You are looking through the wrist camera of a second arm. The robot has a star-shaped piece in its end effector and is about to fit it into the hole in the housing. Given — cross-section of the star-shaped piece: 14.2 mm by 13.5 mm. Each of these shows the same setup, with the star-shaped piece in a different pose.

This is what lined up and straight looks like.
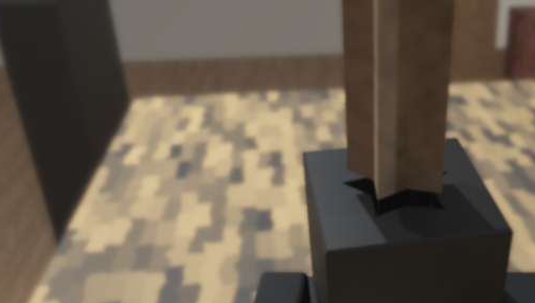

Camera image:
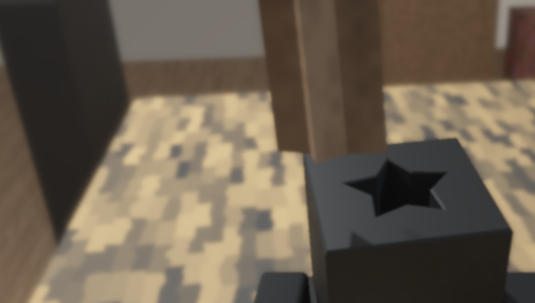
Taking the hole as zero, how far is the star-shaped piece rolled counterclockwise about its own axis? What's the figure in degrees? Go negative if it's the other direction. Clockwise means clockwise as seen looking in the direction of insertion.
+9
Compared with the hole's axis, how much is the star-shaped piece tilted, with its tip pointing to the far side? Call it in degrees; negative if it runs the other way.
-15
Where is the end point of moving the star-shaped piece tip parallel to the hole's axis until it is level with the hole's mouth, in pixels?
(340, 213)

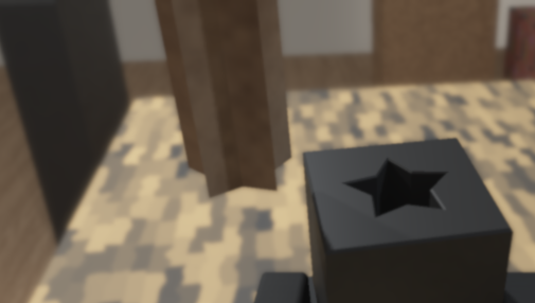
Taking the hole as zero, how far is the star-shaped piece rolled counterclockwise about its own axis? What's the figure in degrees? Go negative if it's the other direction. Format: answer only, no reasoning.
0
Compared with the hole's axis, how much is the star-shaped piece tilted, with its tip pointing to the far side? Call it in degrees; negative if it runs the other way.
0
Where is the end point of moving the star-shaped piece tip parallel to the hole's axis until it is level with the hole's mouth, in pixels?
(244, 190)

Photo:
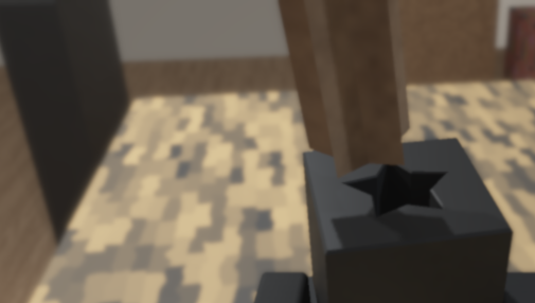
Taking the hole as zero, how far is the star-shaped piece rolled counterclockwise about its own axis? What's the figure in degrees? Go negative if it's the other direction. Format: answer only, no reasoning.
-1
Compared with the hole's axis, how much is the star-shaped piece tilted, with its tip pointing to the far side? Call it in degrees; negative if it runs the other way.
+3
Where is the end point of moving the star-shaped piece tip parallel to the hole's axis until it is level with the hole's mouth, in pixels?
(363, 190)

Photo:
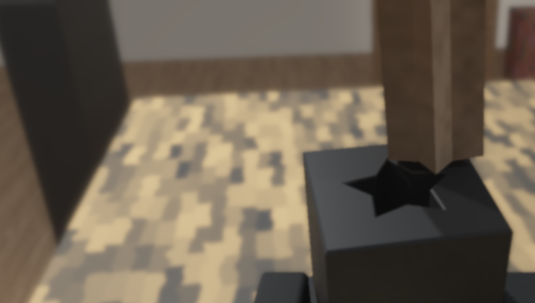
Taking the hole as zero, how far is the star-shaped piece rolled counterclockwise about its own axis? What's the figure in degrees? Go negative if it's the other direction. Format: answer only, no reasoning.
+21
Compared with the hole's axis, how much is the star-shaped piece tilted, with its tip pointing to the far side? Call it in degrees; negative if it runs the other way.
-4
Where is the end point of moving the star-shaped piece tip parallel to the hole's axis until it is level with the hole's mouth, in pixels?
(435, 156)

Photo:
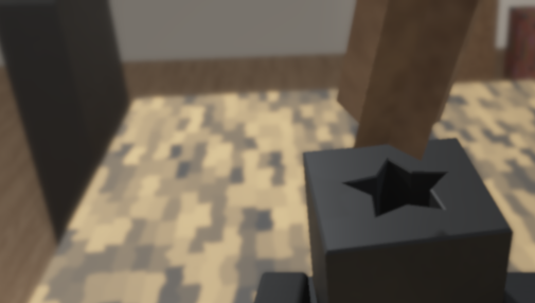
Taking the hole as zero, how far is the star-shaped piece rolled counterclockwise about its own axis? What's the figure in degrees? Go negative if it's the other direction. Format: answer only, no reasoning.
-12
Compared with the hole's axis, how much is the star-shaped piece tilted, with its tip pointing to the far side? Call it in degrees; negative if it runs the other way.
+14
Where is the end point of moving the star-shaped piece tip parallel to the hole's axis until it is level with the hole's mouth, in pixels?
(387, 191)
